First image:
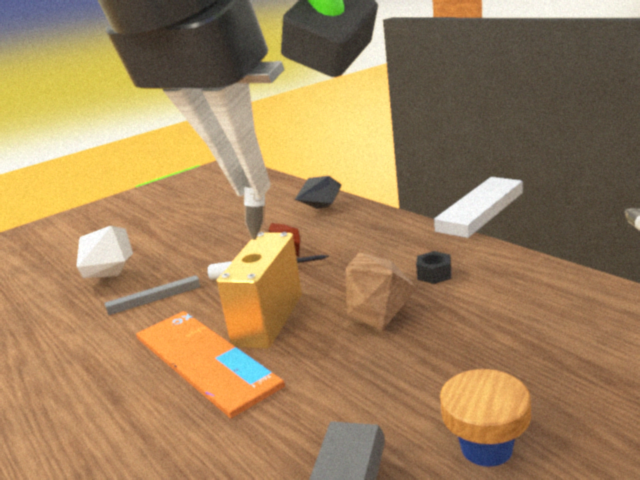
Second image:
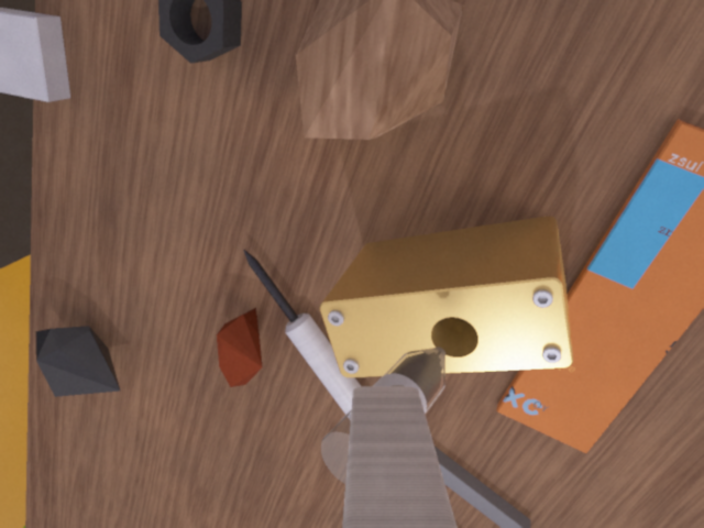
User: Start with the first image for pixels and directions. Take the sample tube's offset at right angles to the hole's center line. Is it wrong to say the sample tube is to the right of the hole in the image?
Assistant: No
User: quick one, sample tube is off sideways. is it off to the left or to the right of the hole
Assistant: to the right
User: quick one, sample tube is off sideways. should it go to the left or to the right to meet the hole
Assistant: to the left
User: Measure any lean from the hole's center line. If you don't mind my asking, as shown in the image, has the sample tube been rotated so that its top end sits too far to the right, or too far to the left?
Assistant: Its top end sits 11° too far to the right.
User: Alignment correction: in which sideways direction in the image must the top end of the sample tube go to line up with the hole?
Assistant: Left
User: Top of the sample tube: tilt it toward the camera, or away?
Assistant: Toward
